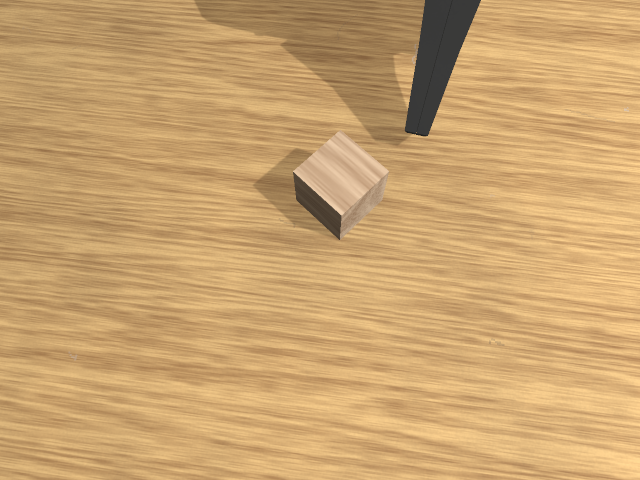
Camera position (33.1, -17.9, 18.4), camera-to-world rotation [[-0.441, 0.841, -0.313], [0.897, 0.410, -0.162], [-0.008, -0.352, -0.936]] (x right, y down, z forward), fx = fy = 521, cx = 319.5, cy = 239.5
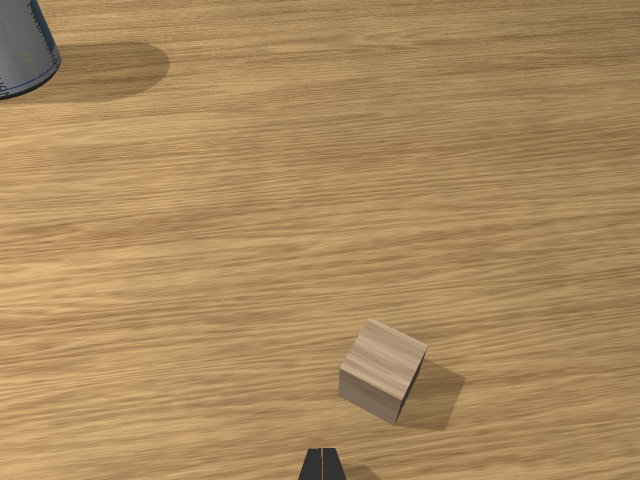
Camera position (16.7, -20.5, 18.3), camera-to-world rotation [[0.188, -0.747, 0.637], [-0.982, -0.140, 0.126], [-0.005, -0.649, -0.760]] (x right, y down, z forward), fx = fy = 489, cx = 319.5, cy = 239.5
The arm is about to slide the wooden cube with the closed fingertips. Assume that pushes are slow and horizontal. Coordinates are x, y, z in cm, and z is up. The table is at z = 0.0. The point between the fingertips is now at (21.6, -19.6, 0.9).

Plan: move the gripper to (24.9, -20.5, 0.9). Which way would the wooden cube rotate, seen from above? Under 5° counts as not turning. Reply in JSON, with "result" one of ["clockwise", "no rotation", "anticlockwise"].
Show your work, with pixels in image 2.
The push goes from (322, 464) to (362, 377).
In image 2, it goes mostly up.
The center of mass is at (381, 371).
The push's line passes left of the center of mass.
Pushing up, left of the center of mass, turns it clockwise.
Answer: {"result": "clockwise"}
